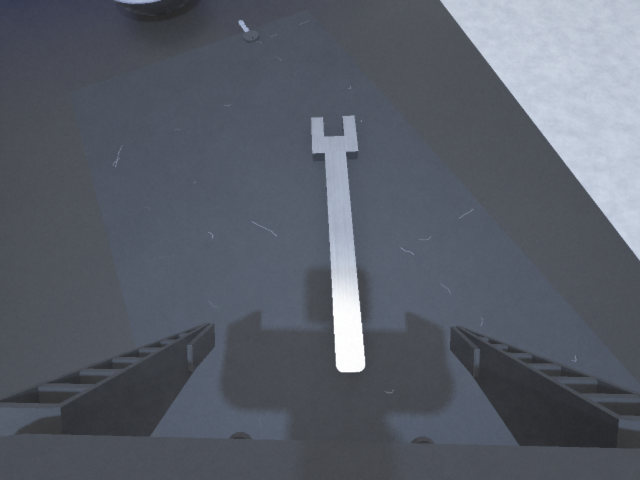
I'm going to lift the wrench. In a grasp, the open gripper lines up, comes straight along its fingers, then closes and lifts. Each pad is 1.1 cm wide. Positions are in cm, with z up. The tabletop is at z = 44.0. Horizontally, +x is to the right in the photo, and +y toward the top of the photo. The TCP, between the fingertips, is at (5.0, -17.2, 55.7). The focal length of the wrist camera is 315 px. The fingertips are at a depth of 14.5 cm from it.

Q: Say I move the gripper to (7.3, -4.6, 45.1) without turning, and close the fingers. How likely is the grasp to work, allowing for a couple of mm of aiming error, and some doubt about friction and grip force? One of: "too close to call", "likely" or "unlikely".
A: likely

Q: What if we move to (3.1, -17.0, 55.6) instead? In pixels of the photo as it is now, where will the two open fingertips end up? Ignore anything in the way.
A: (176, 330) and (405, 333)

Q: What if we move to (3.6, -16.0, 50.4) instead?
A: (223, 327) and (393, 329)

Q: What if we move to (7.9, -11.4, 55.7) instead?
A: (282, 222) and (485, 222)

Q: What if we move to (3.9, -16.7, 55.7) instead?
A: (192, 323) and (422, 326)

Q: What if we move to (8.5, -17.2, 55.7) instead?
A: (289, 334) and (528, 337)

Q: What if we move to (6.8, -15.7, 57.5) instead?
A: (246, 292) and (500, 294)

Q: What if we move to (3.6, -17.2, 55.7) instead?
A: (185, 335) and (418, 337)
